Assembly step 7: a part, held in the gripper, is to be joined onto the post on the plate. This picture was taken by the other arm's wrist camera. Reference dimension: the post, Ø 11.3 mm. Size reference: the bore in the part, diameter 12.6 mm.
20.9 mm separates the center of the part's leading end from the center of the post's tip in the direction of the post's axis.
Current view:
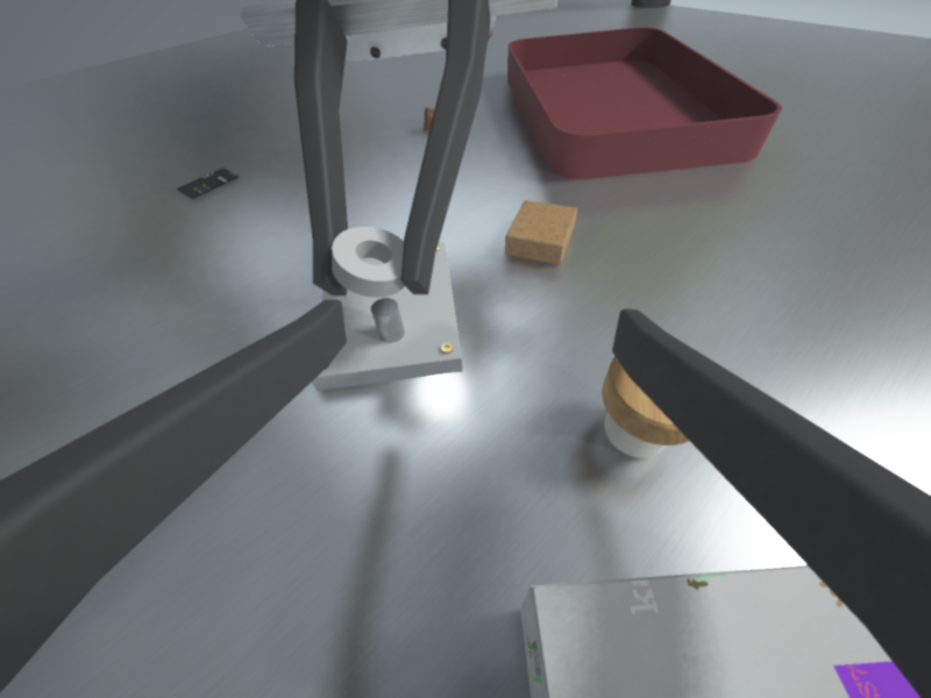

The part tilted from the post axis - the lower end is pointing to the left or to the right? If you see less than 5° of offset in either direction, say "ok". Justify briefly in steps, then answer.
Lower end at (371, 269)
10 mm back along its center line: (374, 248)
If it were straight, that would be at (364, 247)
The difference has a component of 9.1 px to the right
At about 2.92 px/mm, that's 9.1 / 2.92 = 3.1 mm
Its back end leans asin(3.1 / 10) = 18° that way, so its lower end points to the left
Final answer: left

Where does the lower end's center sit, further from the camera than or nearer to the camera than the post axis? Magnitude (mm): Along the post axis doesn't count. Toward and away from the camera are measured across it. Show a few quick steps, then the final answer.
Lower end at (371, 269), post at (384, 307)
Gap along the axis ≈ 20.9 mm
Pushed straight on, it lands at (383, 309)
Its miss has a component of 2.5 px nearer to the camera
Scale that way ≈ 1.69 px/mm
Offset = 2.5 / 1.69 = 1.5 mm
Final answer: nearer, 1.5 mm

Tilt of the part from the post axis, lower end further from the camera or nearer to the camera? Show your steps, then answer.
Lower end at (371, 269)
10 mm back along its center line: (374, 248)
If it were straight, that would be at (364, 247)
The difference has a component of 2.5 px nearer to the camera
At about 1.71 px/mm, that's 2.5 / 1.71 = 1.5 mm
Its back end leans asin(1.5 / 10) = 9° that way, so its lower end points further from the camera
Final answer: further

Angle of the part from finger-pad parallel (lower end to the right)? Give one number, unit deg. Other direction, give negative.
-24

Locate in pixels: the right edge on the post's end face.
(397, 303)

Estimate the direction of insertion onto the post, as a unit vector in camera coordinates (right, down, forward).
[0.06, 0.63, 0.78]

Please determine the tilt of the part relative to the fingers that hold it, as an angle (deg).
64°

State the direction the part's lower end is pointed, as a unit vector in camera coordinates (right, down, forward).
[-0.29, 0.57, 0.77]

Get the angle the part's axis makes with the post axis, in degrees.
20°
